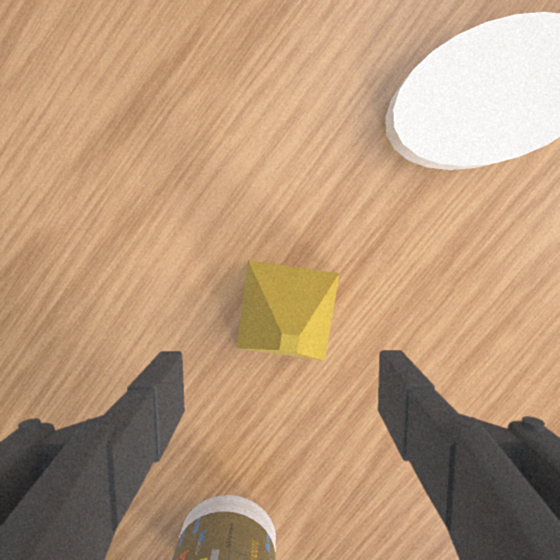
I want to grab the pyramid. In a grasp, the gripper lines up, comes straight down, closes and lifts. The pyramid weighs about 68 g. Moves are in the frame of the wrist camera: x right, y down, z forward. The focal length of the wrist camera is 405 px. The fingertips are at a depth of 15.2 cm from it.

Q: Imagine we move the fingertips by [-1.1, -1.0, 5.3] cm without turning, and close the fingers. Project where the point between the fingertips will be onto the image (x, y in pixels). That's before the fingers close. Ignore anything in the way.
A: [259, 336]

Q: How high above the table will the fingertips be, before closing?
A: 4.2 cm

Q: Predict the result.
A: It's held firmly, and lifts cleanly.
